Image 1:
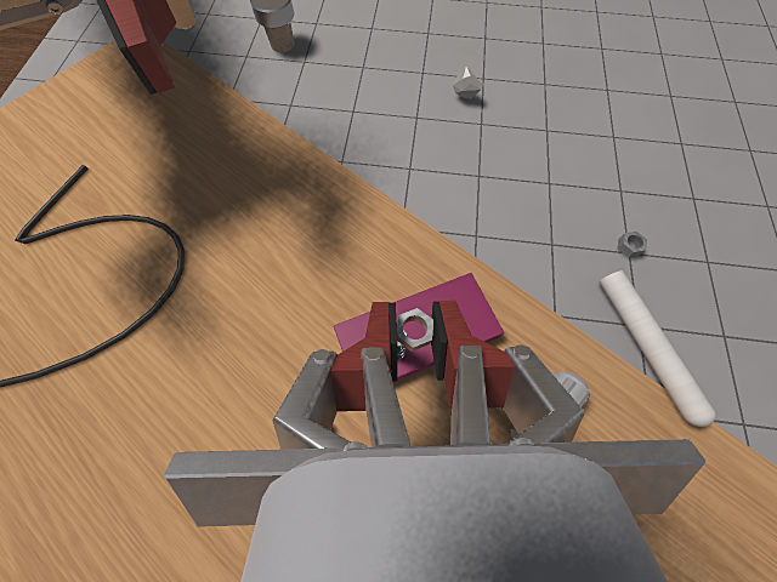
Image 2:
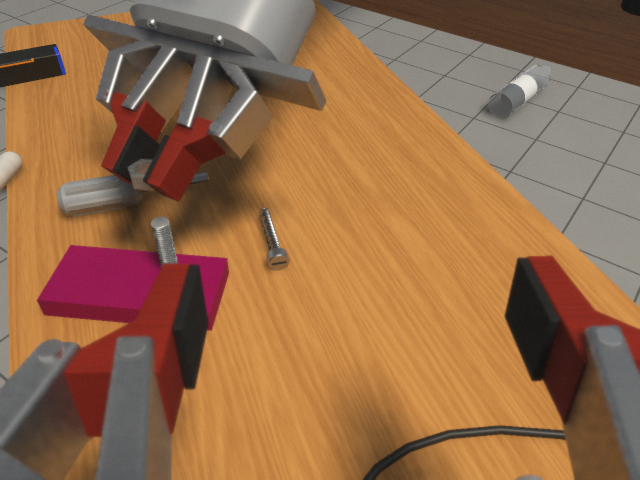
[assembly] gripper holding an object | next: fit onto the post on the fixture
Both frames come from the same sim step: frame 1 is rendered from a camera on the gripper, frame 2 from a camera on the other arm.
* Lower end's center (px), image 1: (413, 332)
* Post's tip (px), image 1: (398, 337)
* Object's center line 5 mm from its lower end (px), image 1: (414, 328)
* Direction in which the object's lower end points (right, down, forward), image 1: [-0.02, 0.38, 0.93]
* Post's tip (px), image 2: (159, 221)
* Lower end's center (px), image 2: (147, 181)
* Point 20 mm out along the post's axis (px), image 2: (151, 186)
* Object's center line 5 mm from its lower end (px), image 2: (145, 171)
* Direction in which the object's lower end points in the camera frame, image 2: [0.00, 0.74, 0.67]
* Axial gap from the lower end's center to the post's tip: 18.8 mm
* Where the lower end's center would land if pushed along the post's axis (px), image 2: (155, 214)
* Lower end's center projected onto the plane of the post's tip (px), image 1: (410, 344)
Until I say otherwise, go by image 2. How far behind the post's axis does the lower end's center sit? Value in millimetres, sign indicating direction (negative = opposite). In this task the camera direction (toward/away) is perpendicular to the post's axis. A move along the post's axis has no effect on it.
6.0
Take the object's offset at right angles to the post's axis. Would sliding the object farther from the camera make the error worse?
Yes
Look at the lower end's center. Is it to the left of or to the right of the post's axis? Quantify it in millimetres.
1.1 mm left
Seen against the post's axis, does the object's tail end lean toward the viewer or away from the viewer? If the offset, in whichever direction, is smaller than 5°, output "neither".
neither
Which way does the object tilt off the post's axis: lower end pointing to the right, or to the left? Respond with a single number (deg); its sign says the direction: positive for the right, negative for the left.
1
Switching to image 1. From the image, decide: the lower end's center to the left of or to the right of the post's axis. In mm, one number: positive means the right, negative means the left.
5.2
